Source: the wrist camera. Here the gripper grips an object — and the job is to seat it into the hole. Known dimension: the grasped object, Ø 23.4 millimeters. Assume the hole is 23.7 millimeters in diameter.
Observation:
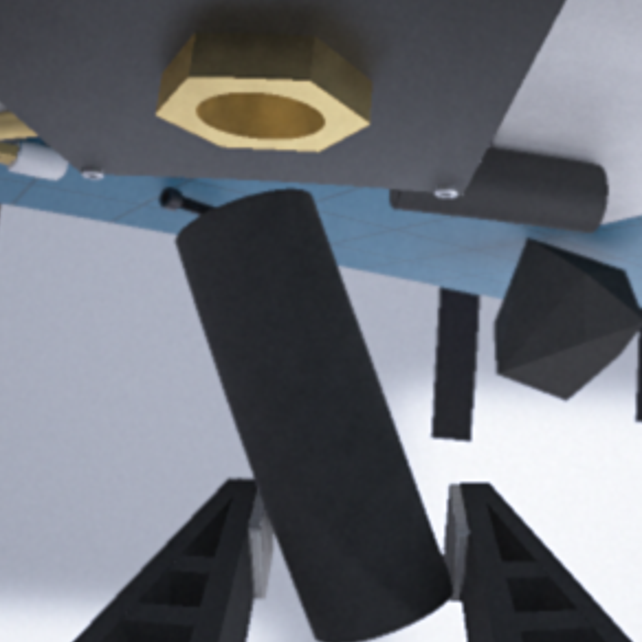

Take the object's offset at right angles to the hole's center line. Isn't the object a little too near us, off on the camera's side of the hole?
Yes
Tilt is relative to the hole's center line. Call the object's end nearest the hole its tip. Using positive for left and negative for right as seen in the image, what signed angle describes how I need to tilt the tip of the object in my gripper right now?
-23°
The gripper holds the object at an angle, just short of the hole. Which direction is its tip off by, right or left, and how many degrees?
Left, 23 degrees
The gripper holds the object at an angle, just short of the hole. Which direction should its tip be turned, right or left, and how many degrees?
Right, 23 degrees
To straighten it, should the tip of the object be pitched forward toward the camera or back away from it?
The tip should be pitched forward toward the camera.
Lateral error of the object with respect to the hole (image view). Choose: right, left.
Left
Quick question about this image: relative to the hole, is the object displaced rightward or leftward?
It's displaced leftward.
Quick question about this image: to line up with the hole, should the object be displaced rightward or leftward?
It should be displaced rightward.
